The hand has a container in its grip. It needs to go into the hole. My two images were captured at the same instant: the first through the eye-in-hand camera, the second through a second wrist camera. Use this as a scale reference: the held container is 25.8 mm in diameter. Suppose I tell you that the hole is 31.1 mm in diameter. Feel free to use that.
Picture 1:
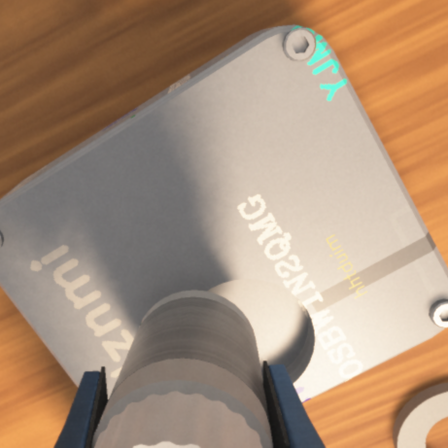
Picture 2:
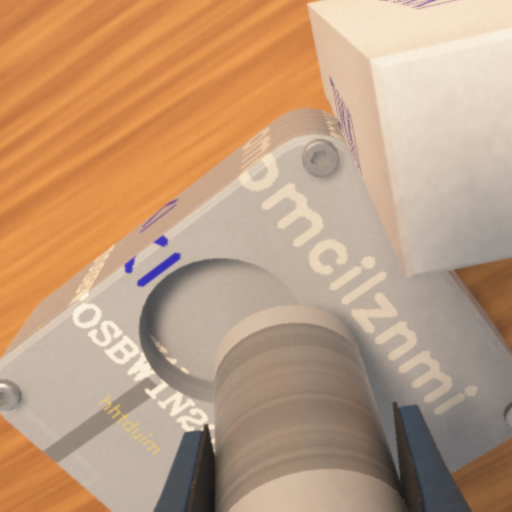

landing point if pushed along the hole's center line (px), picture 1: (195, 331)
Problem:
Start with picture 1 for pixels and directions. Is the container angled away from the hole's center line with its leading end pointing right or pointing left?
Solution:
right
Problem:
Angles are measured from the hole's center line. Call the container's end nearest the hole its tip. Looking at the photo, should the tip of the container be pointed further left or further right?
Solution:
It should be pointed further left.
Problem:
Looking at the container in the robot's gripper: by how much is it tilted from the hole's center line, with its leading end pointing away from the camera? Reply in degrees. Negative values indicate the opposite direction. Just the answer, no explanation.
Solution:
8
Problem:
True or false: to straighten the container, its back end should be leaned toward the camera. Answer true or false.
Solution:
false
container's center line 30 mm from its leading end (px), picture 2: (307, 495)
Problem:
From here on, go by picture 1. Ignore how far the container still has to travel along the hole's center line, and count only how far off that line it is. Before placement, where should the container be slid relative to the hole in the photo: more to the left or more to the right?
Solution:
It should be slid more to the right.
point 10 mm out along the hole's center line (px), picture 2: (218, 363)
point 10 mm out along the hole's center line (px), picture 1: (251, 366)
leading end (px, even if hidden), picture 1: (196, 345)
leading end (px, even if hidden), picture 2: (286, 358)
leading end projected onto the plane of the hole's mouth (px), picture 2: (285, 340)
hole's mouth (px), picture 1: (246, 342)
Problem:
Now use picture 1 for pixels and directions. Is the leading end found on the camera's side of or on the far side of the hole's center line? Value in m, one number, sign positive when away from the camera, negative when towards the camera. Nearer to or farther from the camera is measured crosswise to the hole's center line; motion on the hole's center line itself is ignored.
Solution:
-0.0042
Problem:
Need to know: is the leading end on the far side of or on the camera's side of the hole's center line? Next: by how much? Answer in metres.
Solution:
camera's side, 0.0042 m
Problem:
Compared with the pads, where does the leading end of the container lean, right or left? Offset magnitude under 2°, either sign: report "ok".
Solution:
right
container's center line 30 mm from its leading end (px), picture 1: (187, 415)
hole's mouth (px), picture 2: (222, 334)
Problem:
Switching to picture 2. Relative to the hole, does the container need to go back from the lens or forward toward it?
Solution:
Forward toward the lens, 0.8 mm.
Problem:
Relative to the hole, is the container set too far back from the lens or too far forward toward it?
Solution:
Too far back from the lens, 0.8 mm.
